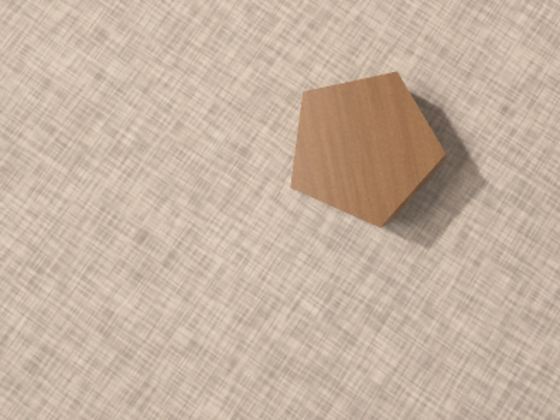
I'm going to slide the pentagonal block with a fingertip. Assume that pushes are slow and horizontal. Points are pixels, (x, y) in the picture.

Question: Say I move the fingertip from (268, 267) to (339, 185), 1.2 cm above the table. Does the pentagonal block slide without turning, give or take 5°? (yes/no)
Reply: yes
